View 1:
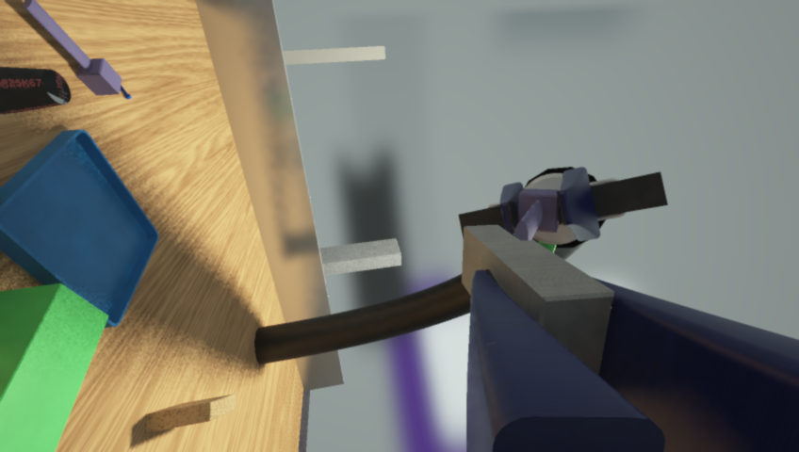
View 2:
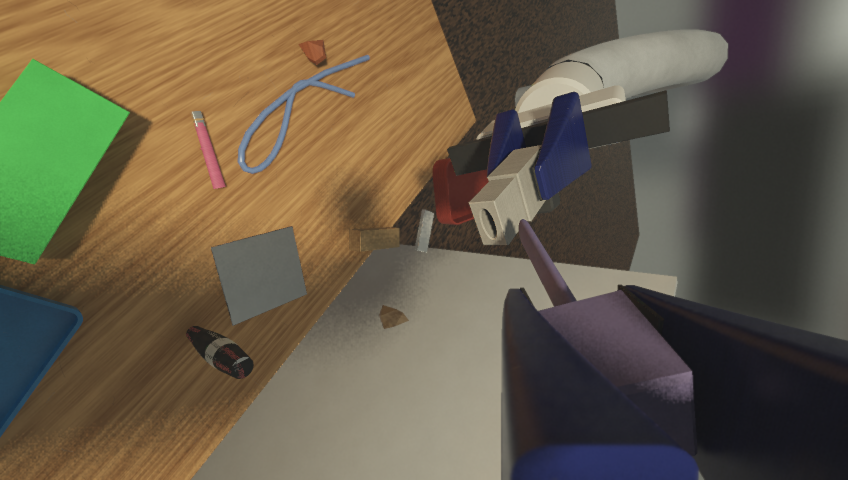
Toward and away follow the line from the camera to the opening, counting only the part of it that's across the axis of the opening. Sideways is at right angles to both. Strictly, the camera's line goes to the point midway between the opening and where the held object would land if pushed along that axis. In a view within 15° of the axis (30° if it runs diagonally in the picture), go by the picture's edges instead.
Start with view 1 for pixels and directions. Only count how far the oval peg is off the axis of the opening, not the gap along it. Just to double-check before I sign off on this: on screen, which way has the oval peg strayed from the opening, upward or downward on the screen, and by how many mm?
Upward, 13.5 mm
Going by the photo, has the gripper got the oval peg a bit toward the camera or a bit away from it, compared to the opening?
A bit away from the camera, 11.3 mm.
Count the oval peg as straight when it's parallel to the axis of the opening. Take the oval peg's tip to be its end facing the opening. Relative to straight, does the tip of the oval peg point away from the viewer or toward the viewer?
toward
